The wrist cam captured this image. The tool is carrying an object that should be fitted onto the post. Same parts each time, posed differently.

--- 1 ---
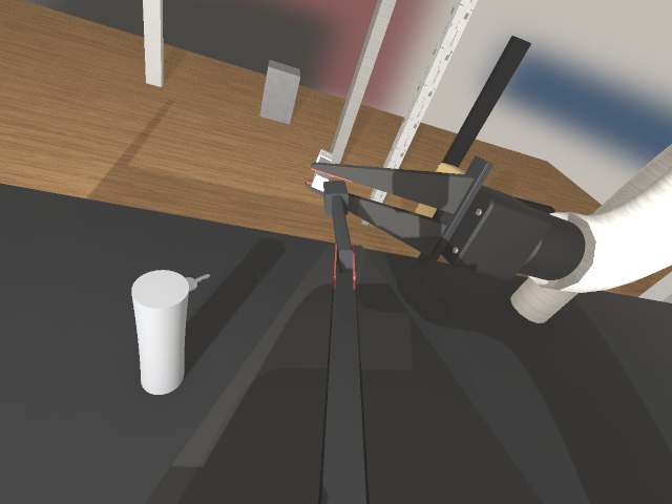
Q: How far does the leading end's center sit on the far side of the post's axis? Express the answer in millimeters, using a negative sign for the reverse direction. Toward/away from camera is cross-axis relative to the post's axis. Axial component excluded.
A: 1.0
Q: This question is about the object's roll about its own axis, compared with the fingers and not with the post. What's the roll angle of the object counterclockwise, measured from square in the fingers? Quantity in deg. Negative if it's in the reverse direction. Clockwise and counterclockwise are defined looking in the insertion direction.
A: 0
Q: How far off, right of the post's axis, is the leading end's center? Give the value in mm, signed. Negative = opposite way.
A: 9.8
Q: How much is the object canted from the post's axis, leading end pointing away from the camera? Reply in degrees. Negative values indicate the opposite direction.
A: -5
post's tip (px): (320, 183)

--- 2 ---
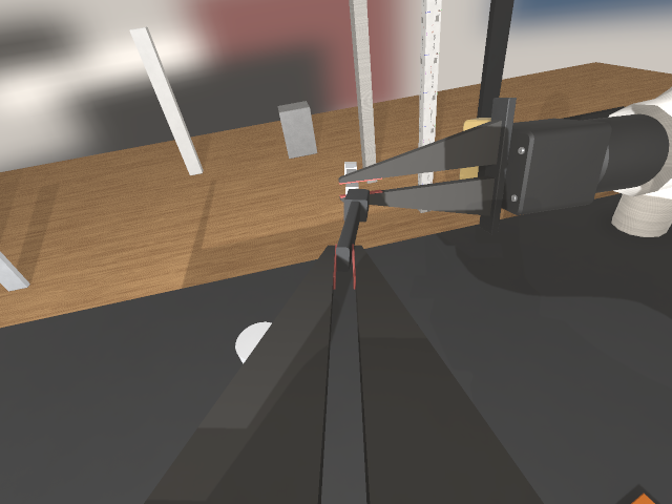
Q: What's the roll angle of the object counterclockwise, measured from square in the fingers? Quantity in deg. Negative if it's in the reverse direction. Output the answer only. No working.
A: 0
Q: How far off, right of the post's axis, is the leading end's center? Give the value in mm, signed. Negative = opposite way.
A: 3.8
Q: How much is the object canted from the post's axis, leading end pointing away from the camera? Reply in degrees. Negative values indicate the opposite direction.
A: -2
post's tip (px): (352, 192)

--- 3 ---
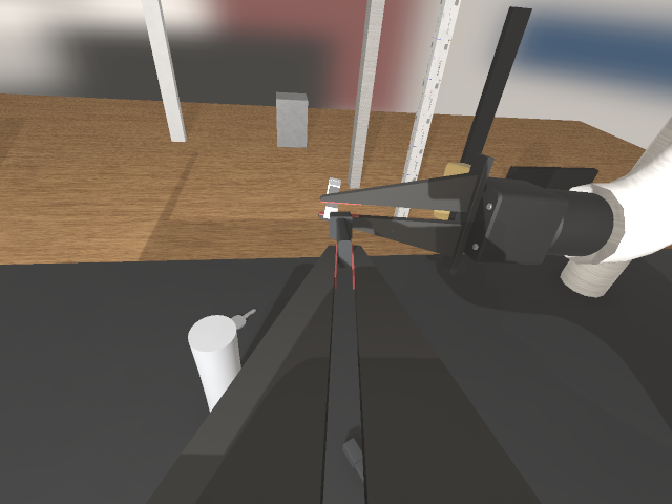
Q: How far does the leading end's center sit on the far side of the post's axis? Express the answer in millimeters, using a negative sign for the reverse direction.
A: -1.3
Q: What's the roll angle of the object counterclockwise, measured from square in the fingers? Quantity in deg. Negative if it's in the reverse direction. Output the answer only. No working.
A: 0
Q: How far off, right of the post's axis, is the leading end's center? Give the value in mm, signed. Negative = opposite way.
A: 7.0
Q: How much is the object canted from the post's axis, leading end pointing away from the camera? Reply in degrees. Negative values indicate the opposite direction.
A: 10
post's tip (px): (330, 213)

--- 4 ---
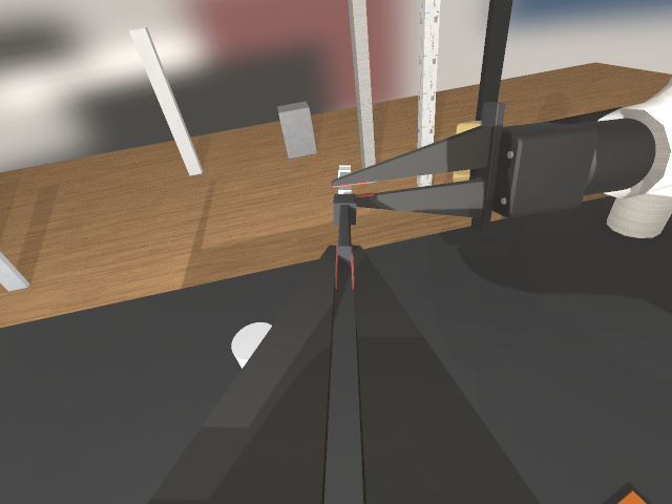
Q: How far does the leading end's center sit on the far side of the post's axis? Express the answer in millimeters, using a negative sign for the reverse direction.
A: 0.0
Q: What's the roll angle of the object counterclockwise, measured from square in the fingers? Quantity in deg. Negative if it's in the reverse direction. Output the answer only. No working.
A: 0
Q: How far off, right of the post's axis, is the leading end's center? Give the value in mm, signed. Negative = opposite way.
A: 0.0
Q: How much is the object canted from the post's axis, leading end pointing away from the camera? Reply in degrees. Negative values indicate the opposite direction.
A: 0
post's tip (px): (344, 196)
